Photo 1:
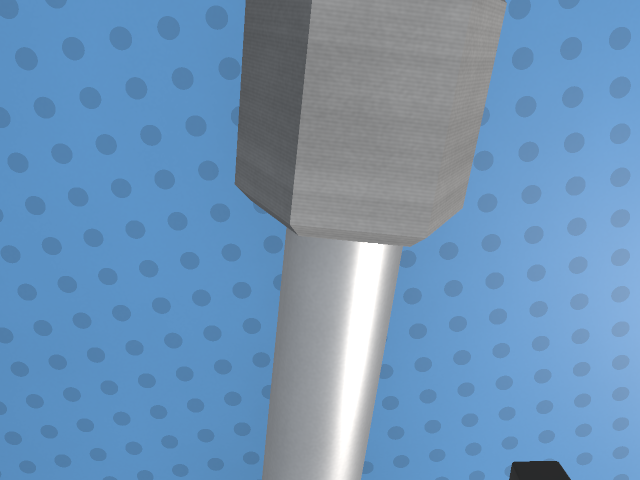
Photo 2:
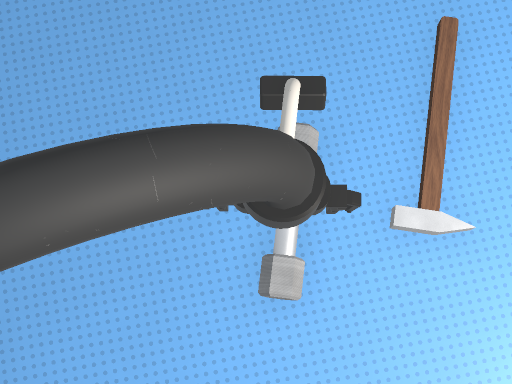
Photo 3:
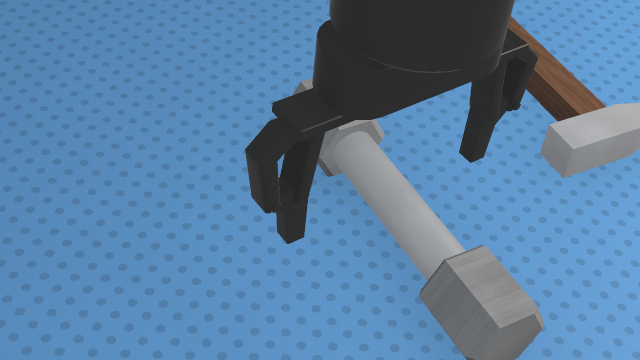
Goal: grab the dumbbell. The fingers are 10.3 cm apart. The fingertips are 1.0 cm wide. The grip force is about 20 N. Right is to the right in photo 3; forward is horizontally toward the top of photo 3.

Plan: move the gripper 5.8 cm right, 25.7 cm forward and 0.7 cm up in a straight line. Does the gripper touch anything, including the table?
No
